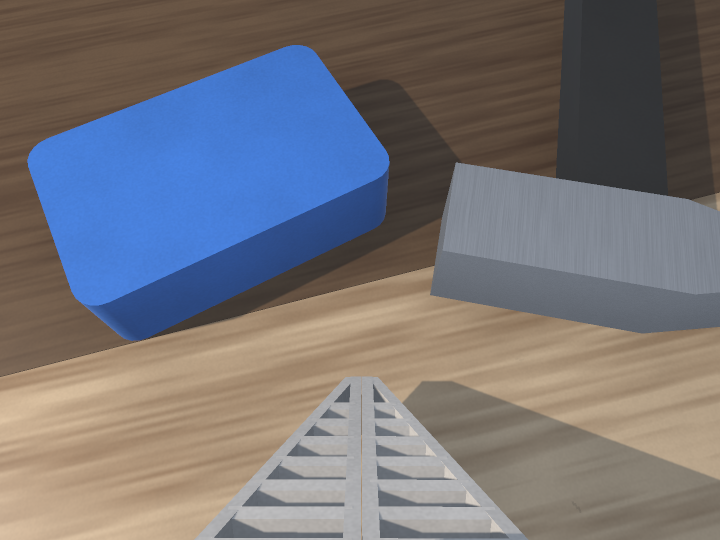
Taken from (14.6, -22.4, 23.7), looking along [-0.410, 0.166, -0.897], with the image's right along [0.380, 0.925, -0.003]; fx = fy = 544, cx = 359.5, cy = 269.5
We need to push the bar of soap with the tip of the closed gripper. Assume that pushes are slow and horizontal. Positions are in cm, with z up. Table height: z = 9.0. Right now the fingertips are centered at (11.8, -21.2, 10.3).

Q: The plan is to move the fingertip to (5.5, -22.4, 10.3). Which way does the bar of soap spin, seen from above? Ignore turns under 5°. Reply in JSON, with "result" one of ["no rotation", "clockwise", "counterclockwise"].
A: {"result": "no rotation"}

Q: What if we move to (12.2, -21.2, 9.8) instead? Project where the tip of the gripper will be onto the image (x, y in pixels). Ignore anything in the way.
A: (367, 421)

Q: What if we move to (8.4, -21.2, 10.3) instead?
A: (313, 286)

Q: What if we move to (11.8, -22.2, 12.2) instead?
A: (320, 399)

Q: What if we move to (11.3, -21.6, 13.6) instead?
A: (331, 344)
